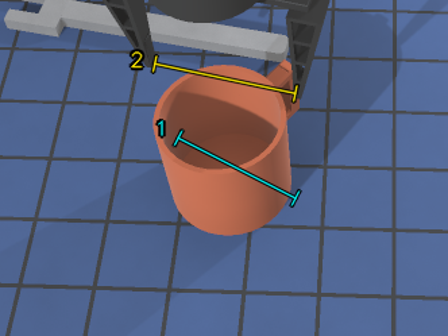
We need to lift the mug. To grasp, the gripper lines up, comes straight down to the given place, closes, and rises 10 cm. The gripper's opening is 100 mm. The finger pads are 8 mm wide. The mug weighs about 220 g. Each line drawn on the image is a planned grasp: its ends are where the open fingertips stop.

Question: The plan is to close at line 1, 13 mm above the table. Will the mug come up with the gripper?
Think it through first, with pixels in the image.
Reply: Open fingertips: (178, 138) and (295, 198)
Way in: clear.
The fingers overlap it by 70 mm from their tips.
Width at the pads: 84 mm
Once gripped, the pads press on it about 10° from head-on.
Weight: about 220 g
Center of mass: (232, 151), 1 mm horizontally from the middle of where it's gripped
The pads can hold that.
Answer: Yes.
